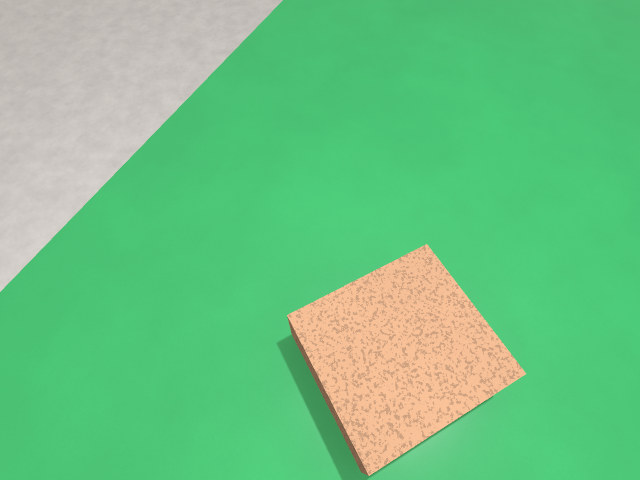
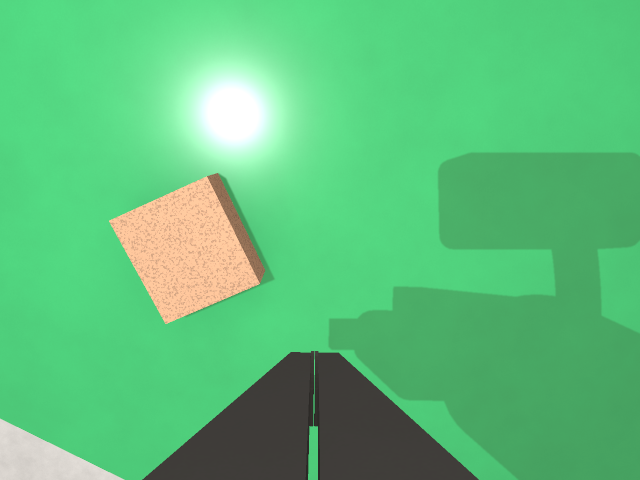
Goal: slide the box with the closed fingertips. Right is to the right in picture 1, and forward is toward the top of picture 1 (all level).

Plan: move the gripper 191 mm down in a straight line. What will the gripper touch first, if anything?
The table
